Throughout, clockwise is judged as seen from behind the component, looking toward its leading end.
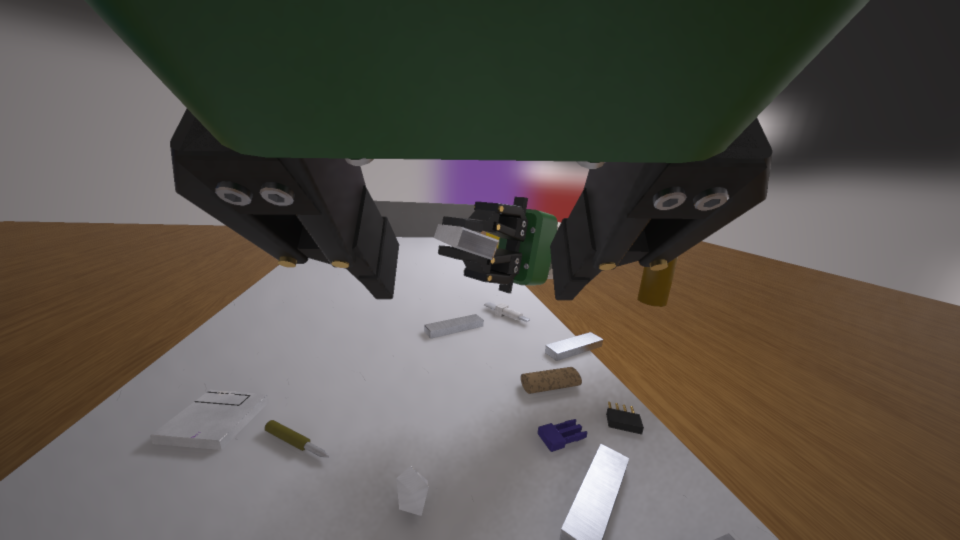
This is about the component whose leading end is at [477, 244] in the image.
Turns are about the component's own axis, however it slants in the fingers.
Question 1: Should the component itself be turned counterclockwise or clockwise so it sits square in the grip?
clockwise

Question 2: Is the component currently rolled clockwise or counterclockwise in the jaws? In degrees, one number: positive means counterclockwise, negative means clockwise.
10
